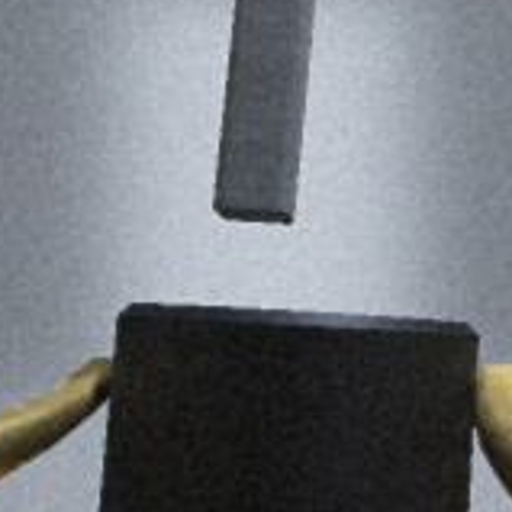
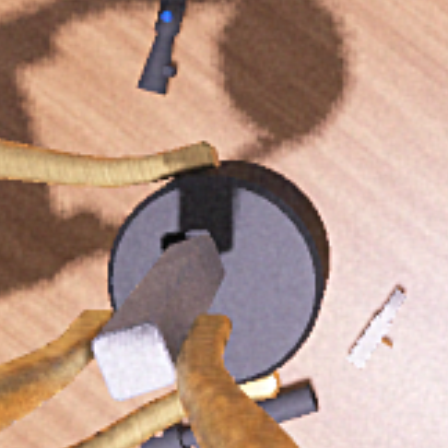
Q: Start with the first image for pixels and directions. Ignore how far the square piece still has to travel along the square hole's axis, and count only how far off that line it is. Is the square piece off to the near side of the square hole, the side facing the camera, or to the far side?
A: far

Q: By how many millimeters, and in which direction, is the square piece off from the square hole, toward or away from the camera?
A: 4.7 mm away from the camera

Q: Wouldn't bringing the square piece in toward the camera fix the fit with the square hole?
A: Yes

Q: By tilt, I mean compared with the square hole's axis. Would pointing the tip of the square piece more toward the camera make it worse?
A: Yes

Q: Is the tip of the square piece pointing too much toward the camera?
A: Yes
